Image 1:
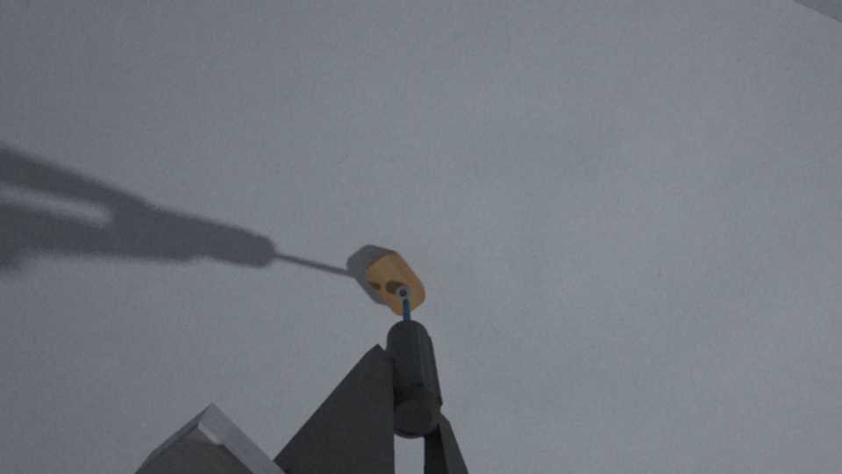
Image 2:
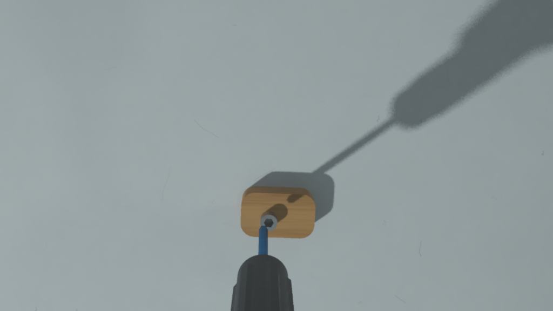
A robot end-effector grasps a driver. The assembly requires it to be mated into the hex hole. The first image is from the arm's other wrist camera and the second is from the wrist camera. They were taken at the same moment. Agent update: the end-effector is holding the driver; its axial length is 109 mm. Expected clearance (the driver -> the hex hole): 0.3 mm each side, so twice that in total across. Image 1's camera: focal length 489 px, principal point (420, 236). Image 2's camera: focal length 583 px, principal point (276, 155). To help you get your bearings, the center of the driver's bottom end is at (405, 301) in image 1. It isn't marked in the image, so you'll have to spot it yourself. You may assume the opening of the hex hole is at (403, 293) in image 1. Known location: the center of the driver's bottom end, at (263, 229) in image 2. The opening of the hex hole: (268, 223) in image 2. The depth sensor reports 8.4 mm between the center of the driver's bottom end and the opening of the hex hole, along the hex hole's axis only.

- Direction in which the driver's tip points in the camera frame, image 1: [-0.05, -0.20, 0.98]
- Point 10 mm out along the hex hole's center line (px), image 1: (403, 299)
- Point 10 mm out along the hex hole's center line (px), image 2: (269, 230)
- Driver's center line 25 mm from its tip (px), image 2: (263, 251)
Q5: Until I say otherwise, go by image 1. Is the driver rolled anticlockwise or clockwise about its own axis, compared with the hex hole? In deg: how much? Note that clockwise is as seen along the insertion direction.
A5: Hard to tell from this view: somewhere between 20 degrees clockwise and 9 degrees anticlockwise. A closer look or another angle would help.
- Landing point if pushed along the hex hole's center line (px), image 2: (263, 222)
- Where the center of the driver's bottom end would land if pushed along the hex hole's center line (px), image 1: (405, 296)
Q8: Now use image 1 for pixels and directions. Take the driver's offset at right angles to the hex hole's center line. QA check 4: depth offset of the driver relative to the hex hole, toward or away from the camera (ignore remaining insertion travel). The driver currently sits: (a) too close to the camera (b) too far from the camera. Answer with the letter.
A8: b
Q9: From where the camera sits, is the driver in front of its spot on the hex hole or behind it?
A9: behind
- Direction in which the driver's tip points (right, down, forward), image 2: [-0.02, -0.23, 0.97]
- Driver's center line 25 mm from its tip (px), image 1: (406, 319)
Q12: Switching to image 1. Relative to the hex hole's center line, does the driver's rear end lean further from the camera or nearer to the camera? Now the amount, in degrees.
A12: 0 degrees
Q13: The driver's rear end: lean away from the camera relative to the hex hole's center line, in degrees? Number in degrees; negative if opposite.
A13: 0
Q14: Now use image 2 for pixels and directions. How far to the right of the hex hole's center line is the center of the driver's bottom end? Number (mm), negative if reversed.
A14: -2.5
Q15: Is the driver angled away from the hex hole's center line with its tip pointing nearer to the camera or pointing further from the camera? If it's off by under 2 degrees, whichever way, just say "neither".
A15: neither
